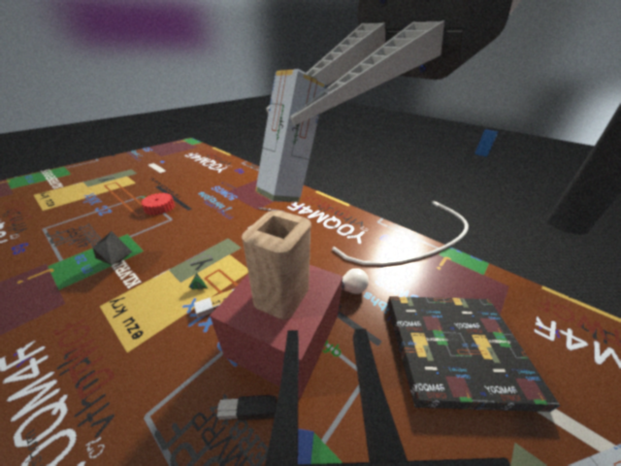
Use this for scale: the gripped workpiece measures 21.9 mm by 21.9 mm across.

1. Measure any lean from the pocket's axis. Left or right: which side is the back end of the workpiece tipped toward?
Right

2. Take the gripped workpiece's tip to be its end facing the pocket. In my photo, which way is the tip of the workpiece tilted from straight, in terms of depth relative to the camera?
Toward the camera
